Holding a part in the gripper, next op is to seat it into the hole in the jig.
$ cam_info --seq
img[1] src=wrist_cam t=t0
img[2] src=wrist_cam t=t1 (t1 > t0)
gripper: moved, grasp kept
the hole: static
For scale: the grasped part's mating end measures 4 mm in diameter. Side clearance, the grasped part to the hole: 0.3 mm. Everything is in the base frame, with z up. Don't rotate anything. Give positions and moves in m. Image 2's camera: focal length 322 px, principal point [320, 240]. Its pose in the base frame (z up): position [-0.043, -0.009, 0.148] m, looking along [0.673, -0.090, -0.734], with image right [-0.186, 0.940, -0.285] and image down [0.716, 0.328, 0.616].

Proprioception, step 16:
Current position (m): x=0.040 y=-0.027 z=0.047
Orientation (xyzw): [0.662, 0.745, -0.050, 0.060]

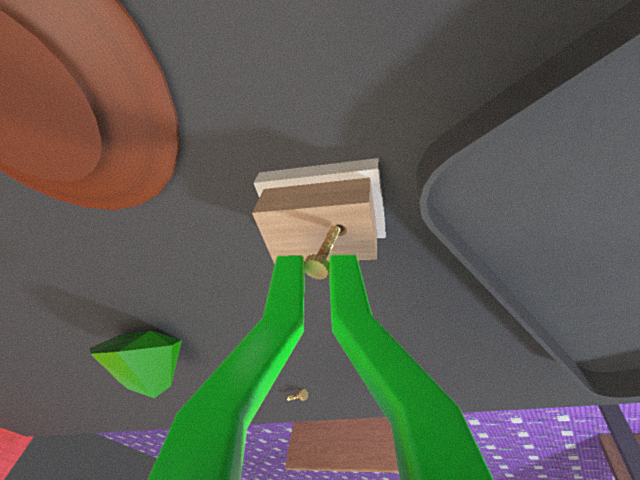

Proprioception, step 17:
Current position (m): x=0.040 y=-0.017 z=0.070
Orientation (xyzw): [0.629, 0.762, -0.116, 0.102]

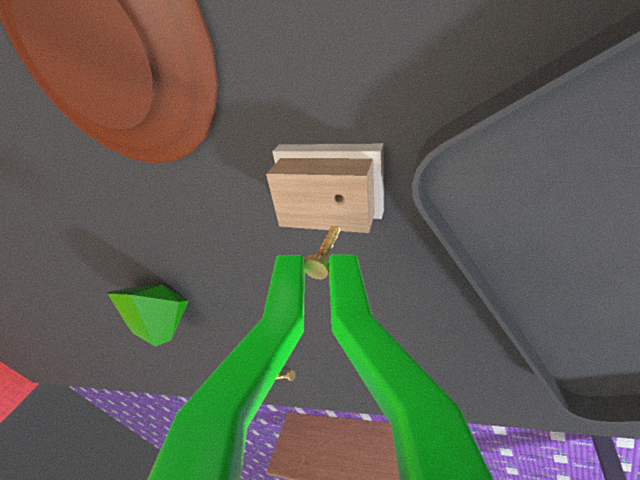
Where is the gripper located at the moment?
x=0.040 y=-0.017 z=0.070
